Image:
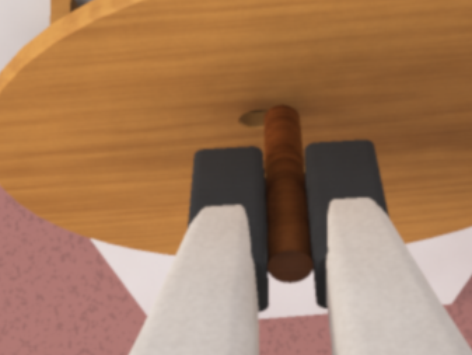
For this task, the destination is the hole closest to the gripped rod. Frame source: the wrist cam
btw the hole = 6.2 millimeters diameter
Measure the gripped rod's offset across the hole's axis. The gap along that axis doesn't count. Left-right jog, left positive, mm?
3.9 mm
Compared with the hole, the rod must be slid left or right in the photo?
Left
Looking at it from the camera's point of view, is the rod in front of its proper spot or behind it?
front
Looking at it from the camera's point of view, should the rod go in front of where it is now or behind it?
behind
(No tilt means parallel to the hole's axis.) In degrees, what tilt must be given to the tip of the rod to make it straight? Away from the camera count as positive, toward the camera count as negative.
-28°
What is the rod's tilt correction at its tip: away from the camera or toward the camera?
The tip needs 28° toward the camera.
